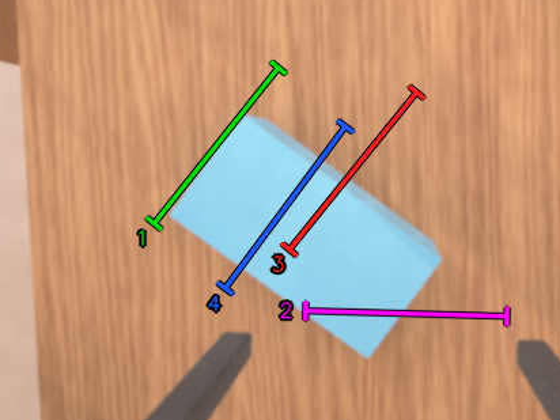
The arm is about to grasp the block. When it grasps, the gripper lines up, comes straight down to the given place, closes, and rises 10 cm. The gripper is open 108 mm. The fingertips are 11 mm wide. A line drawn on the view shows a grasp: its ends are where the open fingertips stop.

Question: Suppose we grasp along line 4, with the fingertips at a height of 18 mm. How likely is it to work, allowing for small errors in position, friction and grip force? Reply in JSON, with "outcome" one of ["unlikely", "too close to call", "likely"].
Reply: {"outcome": "likely"}
